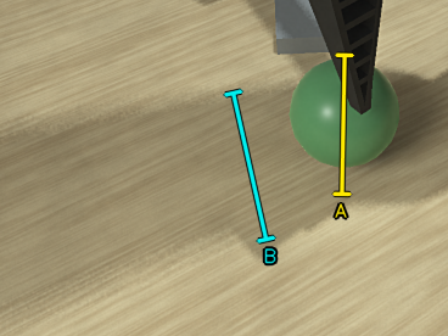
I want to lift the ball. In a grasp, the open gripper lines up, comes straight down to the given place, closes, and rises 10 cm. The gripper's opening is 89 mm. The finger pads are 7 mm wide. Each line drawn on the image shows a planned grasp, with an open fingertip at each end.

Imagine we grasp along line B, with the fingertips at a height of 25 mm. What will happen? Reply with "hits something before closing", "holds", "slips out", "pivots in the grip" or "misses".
misses
